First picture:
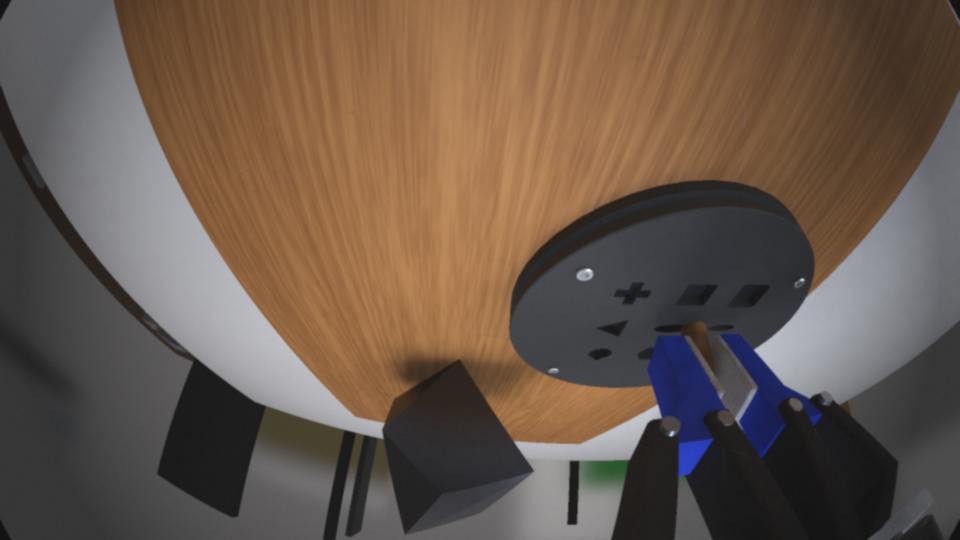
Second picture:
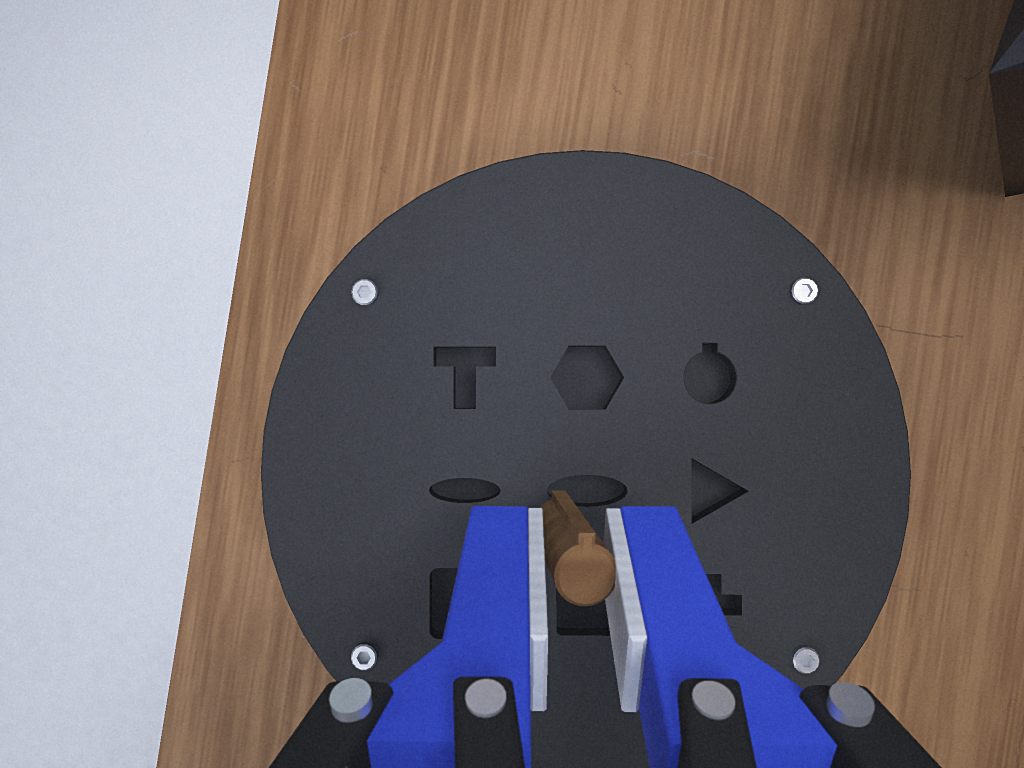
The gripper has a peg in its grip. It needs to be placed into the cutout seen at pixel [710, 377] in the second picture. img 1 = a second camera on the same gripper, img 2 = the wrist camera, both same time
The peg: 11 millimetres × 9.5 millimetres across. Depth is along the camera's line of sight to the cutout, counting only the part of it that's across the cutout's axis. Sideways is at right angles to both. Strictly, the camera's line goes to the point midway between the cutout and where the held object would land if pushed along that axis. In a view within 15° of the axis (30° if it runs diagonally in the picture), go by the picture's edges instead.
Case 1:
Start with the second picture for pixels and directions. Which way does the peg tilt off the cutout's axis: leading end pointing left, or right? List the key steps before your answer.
Leading end at (557, 523)
20 mm back along its center line: (579, 562)
If it were straight, that would be at (564, 548)
The difference has a component of 15.2 px right
At about 6.52 px/mm, that's 15.2 / 6.52 = 2.3 mm
Its tail end leans asin(2.3 / 20) = 7° that way, so its leading end points left
=> left
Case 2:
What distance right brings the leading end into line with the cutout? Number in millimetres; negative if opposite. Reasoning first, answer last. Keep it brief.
Leading end at (557, 523), cutout at (710, 377)
Gap along the axis ≈ 2.9 mm
Pushed straight in, it lands at (556, 520)
Its miss has a component of 154.1 px left
Scale that way ≈ 5.37 px/mm
Offset = 154.1 / 5.37 = 28.7 mm
=> 28.7
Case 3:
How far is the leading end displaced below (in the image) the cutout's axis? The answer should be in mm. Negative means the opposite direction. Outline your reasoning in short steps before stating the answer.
Leading end at (557, 523), cutout at (710, 377)
Gap along the axis ≈ 2.9 mm
Pushed straight in, it lands at (556, 520)
Its miss has a component of 143.0 px toward the bottom of the picture
Scale that way ≈ 5.35 px/mm
Offset = 143.0 / 5.35 = 26.7 mm
=> 26.7
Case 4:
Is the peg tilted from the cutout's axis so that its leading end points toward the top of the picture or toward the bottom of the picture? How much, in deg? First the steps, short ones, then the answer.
Leading end at (557, 523)
20 mm back along its center line: (579, 562)
If it were straight, that would be at (564, 548)
The difference has a component of 13.7 px toward the bottom of the picture
At about 6.53 px/mm, that's 13.7 / 6.53 = 2.1 mm
Its tail end leans asin(2.1 / 20) = 6° that way, so its leading end points toward the top of the picture
=> up, 6 degrees
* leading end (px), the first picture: (693, 328)
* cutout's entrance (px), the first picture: (599, 353)
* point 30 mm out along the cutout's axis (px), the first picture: (604, 426)
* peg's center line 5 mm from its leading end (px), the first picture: (695, 339)
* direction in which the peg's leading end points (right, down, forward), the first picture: [0.22, -0.70, 0.68]
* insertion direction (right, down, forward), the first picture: [0.10, -0.78, 0.62]
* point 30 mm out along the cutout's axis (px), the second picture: (769, 373)
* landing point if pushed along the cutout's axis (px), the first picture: (691, 320)
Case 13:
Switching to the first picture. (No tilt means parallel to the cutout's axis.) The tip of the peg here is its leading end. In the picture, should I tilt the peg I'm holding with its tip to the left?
Yes
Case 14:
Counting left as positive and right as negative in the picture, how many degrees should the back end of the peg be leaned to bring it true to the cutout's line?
-4°
